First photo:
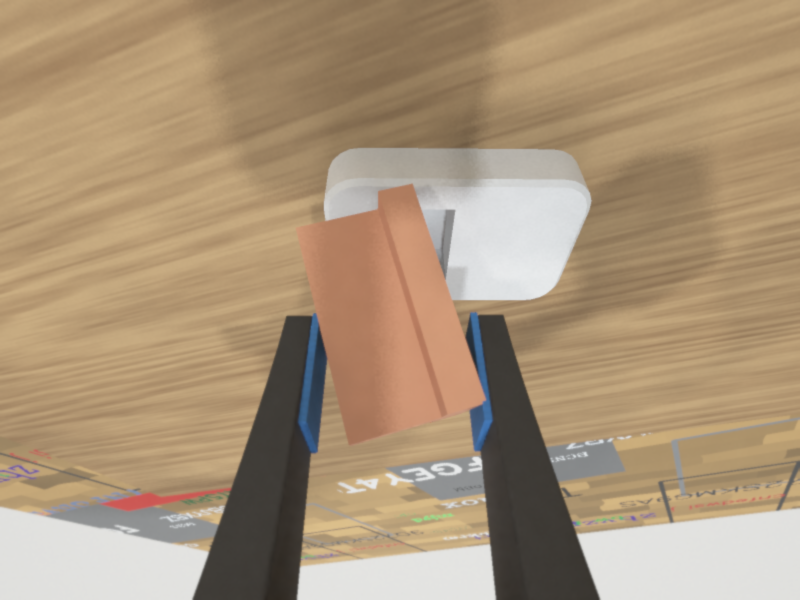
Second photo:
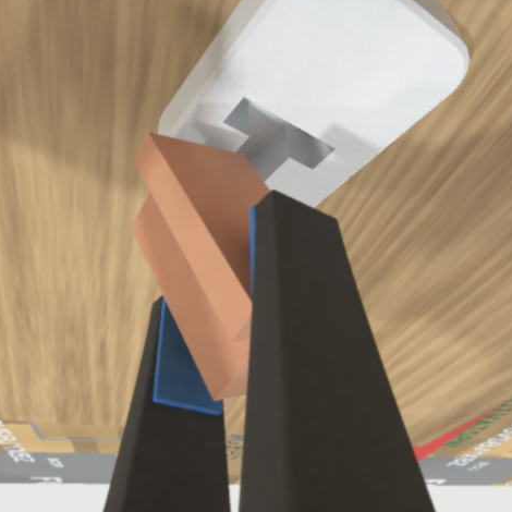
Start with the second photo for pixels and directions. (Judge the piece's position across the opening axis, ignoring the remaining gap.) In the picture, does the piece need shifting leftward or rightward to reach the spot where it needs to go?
It needs shifting rightward.
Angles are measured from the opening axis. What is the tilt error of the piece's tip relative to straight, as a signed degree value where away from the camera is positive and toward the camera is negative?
+3°
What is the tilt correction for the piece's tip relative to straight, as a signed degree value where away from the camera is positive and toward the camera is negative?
-3°
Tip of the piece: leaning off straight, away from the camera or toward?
Away
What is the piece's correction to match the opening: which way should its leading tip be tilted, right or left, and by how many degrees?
Right, 26 degrees
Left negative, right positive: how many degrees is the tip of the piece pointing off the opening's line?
-26°
